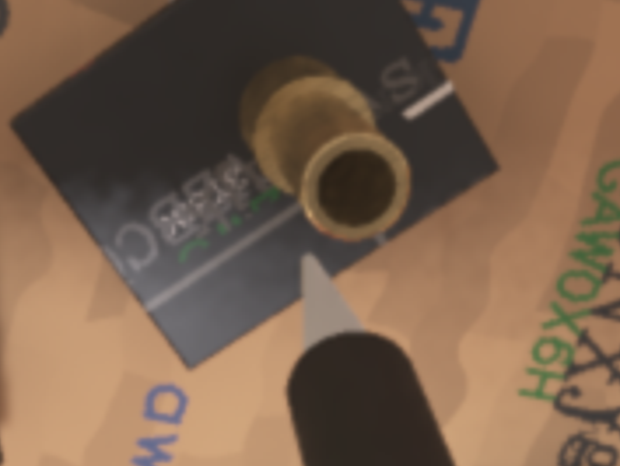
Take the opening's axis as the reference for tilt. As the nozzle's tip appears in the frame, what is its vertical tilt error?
Tip tilted up

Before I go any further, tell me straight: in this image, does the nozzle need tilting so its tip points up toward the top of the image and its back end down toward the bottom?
No

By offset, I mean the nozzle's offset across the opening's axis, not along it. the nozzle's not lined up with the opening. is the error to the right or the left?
to the left

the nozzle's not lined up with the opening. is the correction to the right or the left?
to the right

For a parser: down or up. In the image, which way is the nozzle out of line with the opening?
down

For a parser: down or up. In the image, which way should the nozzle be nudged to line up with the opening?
up

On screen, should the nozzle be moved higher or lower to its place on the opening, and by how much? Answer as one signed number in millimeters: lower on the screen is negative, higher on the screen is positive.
+8.7 mm
